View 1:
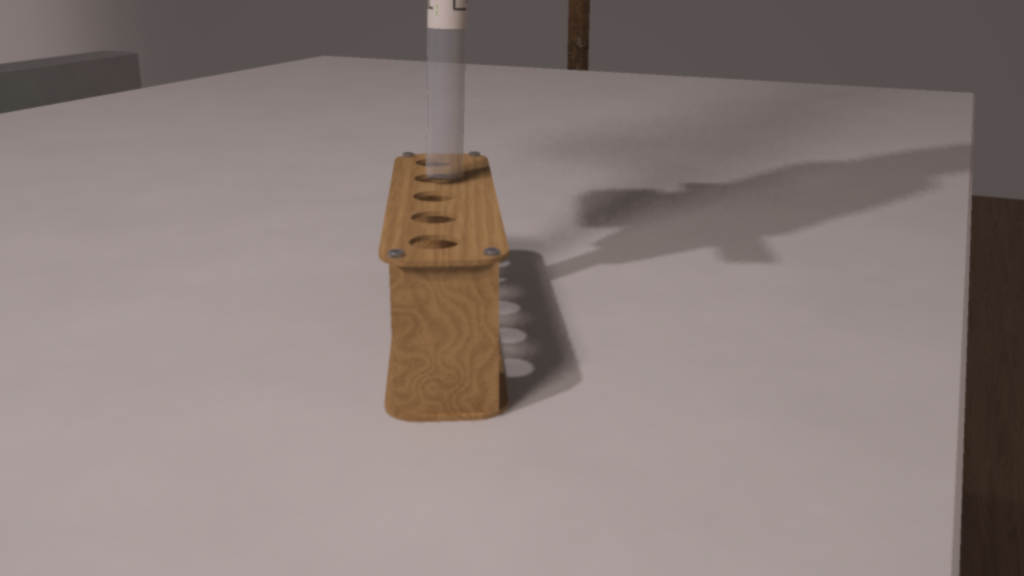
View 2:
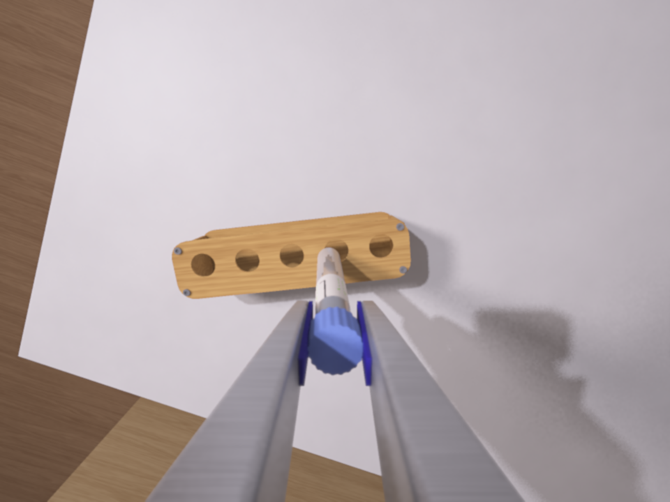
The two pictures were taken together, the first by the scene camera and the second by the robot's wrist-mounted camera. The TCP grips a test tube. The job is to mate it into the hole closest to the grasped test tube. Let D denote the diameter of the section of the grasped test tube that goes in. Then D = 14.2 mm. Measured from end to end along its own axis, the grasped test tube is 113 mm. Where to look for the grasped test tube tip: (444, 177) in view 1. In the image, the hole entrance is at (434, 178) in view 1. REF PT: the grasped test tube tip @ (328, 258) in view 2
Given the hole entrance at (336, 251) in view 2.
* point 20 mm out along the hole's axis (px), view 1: (433, 127)
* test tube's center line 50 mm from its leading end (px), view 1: (446, 44)
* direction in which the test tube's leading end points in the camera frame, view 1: [-0.04, 0.96, 0.29]
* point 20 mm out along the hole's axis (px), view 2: (336, 258)
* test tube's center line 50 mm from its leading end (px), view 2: (330, 284)
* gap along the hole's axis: 1.5 mm
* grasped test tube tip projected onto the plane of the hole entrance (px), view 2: (328, 257)
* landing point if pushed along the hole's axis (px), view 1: (444, 181)
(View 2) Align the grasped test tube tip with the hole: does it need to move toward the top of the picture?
yes
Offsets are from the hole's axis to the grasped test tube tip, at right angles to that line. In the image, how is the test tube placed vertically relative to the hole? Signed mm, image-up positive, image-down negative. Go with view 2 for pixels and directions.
-4.3 mm
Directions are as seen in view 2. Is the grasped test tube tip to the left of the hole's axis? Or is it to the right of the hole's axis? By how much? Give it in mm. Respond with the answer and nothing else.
left, 5.0 mm
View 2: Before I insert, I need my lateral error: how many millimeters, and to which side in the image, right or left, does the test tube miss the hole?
5.0 mm, left
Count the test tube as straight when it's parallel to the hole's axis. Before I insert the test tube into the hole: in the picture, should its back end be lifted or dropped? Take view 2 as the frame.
Lifted
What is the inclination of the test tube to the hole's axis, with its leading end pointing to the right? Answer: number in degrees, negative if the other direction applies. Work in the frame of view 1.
-2
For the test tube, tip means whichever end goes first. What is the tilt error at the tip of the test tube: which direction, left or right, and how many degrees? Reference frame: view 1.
Left, 2°
